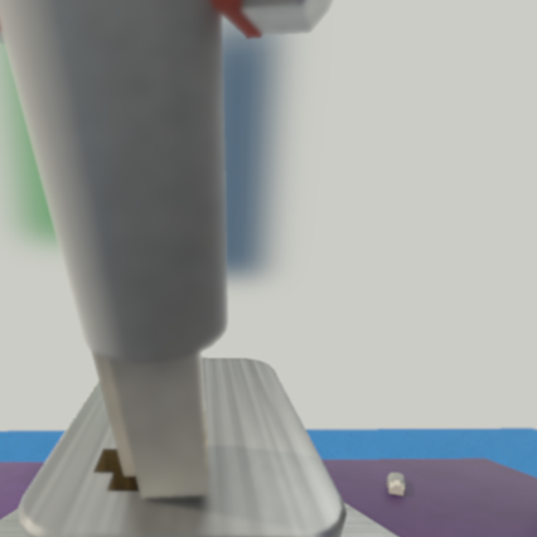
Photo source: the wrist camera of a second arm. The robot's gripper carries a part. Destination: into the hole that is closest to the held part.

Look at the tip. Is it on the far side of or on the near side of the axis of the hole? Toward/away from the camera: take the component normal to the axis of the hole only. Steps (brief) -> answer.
Tip at (177, 459), hole at (146, 460)
Gap along the axis ≈ 1.2 mm
Pushed straight in, it lands at (177, 468)
Its miss has a component of 9.1 px to the near side
Scale that way ≈ 4.74 px/mm
Offset = 9.1 / 4.74 = 1.9 mm
=> near side
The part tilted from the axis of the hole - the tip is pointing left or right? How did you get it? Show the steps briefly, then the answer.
Tip at (177, 459)
30 mm back along its center line: (125, 81)
If it were straight, that would be at (170, 93)
The difference has a component of 44.7 px left
At about 15.45 px/mm, that's 44.7 / 15.45 = 2.9 mm
Its tail end leans asin(2.9 / 30) = 6° that way, so its tip points right
=> right
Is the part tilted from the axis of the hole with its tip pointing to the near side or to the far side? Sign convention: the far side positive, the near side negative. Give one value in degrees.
8
